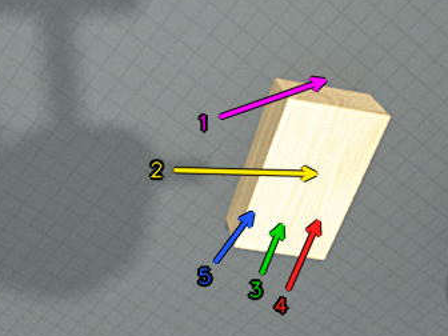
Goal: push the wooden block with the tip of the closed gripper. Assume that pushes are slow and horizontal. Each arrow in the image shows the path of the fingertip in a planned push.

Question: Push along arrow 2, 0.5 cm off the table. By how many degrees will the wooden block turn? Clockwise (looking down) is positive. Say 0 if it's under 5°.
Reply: -24
